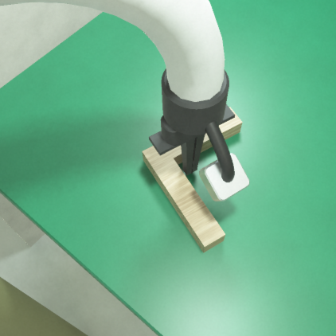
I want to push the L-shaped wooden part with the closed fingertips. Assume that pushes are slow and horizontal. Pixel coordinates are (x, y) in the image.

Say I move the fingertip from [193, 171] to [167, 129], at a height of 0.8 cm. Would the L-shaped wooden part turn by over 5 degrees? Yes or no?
No
